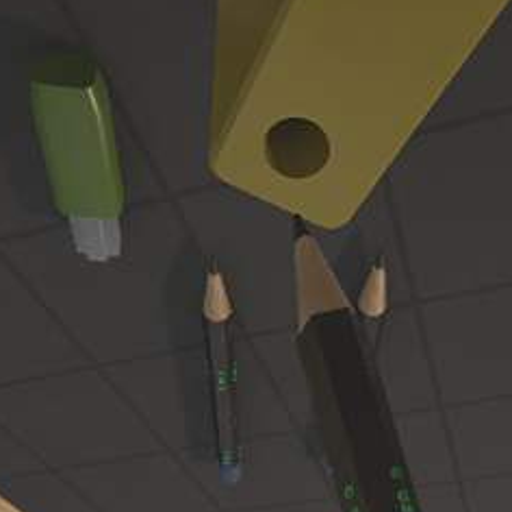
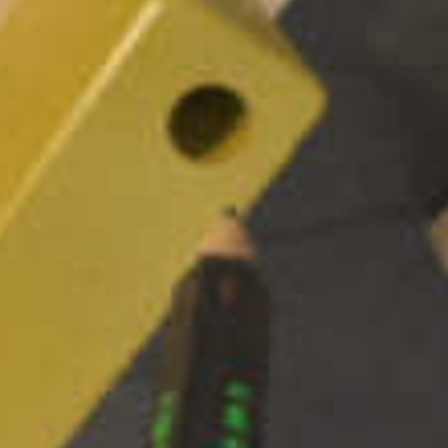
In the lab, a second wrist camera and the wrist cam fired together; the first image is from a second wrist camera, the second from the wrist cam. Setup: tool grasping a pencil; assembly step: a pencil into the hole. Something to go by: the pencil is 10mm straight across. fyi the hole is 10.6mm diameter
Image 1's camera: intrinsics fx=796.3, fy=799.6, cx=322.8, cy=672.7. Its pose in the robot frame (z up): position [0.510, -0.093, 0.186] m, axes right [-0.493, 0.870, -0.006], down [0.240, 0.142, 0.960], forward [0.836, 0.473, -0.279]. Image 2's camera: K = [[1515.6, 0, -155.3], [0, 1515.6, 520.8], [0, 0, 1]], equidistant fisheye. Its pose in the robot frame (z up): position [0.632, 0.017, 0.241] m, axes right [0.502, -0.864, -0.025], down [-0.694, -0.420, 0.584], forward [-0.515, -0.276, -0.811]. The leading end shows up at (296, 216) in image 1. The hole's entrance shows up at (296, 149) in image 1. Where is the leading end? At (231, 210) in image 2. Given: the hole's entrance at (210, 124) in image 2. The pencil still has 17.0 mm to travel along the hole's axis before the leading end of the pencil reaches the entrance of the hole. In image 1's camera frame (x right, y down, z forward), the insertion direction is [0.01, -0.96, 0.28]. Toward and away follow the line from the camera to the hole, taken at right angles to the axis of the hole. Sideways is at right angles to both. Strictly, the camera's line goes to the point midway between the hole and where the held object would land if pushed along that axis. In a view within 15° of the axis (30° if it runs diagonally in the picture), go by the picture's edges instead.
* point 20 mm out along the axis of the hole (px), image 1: (294, 252)
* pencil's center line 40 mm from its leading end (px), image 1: (363, 448)
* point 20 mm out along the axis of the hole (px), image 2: (244, 190)
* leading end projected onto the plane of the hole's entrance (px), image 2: (203, 153)
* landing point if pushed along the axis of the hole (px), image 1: (298, 127)
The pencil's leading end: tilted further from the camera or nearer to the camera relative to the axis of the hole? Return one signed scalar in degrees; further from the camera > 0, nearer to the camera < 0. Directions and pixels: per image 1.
1
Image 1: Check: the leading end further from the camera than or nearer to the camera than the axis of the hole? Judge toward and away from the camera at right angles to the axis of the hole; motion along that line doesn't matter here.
nearer
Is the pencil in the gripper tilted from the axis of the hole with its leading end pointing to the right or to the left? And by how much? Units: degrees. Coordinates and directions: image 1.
left, 14 degrees
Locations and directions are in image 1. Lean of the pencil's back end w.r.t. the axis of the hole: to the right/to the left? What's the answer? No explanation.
right
